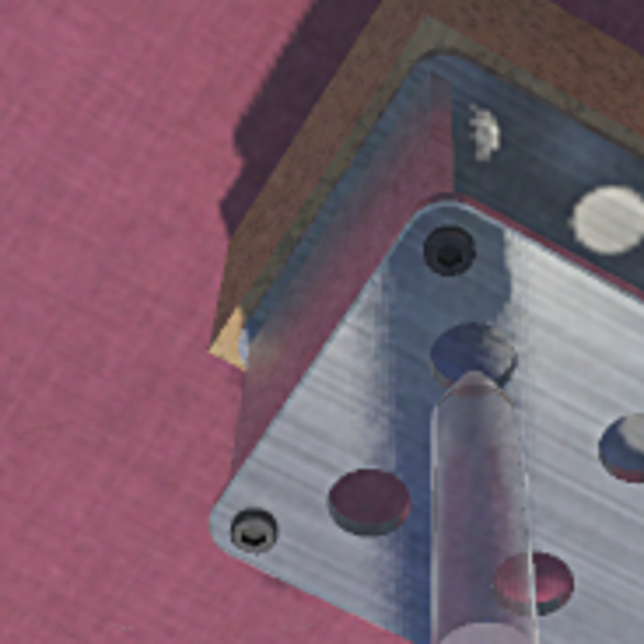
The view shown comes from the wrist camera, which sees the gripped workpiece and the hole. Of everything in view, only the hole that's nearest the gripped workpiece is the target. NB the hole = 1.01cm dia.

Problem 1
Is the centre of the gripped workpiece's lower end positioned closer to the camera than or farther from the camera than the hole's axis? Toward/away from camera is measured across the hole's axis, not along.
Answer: closer
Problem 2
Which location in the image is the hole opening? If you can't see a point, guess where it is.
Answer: [472, 360]
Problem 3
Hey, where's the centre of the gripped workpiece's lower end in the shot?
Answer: [474, 379]
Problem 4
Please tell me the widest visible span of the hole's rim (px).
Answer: 87
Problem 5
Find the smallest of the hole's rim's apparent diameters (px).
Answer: 74
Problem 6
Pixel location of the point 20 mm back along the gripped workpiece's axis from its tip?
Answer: [479, 486]
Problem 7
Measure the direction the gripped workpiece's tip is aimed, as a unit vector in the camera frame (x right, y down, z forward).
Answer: [0.00, -0.47, 0.88]
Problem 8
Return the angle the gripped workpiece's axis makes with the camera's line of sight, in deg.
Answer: 32
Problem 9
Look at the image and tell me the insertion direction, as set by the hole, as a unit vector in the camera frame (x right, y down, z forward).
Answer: [0.00, -0.47, 0.88]
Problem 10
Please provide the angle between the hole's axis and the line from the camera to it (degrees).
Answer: 31
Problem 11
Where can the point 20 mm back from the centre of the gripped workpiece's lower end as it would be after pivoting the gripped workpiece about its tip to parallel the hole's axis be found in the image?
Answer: [479, 486]
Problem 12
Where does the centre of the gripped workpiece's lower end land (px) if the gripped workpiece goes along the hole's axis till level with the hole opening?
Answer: [472, 324]
